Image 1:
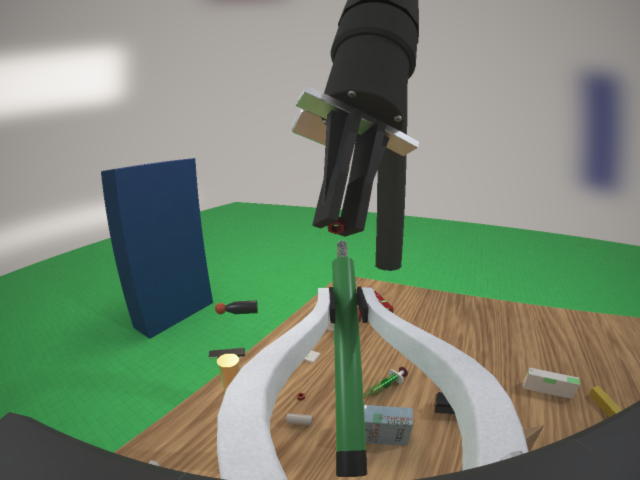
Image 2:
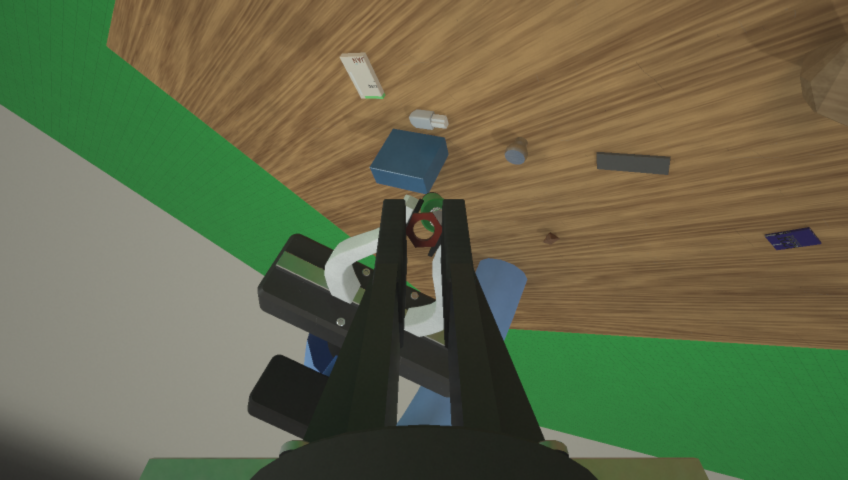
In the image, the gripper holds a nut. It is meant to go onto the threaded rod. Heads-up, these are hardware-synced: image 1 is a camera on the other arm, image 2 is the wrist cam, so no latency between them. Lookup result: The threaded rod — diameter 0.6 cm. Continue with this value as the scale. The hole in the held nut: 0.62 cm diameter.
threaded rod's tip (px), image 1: (341, 243)
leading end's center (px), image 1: (336, 228)
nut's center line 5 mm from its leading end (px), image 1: (335, 222)
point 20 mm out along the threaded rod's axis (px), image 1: (340, 219)
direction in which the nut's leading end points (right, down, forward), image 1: [0.00, 0.75, -0.66]
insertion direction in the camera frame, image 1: [0.00, 0.75, -0.66]
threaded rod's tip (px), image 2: (438, 218)
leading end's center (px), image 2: (423, 228)
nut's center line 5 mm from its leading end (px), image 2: (423, 230)
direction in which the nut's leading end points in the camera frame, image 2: [0.00, -0.12, 0.99]
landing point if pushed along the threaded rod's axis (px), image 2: (423, 226)
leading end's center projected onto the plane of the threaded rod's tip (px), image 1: (336, 238)
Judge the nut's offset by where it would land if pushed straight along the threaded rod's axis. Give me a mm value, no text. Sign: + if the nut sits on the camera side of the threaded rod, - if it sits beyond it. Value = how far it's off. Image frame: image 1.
4
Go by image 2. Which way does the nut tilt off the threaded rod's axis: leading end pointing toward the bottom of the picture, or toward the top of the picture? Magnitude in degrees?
0°
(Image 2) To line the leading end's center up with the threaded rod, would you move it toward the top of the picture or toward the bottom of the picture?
up
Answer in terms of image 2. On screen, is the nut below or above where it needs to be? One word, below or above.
below
